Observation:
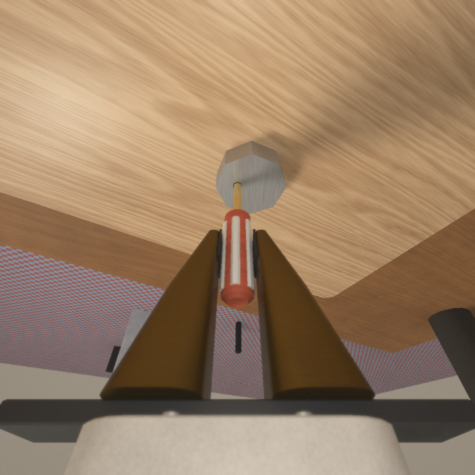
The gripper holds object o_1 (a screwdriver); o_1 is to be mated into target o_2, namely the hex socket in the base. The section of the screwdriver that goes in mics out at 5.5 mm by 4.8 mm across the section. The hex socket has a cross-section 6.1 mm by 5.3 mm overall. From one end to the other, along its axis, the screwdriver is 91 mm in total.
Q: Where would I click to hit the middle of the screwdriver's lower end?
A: (237, 185)

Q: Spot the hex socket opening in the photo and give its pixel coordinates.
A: (237, 185)

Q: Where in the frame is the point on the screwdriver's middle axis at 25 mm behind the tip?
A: (237, 208)

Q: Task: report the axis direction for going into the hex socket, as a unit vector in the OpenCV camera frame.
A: [0.01, -0.72, 0.69]

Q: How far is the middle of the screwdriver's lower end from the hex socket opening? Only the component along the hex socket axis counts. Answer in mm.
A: 1.3 mm

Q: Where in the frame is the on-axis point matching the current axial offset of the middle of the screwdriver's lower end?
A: (237, 186)

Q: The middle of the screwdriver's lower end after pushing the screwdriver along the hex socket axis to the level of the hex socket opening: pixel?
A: (237, 184)

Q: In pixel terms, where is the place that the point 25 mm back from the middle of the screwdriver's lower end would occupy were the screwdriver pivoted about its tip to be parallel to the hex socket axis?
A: (237, 208)

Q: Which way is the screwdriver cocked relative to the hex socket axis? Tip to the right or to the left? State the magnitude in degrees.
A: 1° left

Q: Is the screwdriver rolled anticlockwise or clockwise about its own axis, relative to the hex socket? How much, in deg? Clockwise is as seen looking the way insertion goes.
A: Can't tell exactly from this view: probably between 19° clockwise and 17° anticlockwise. A closer look or another angle would help.

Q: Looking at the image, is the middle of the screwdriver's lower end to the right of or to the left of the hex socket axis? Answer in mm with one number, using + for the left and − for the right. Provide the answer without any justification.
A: -0.1
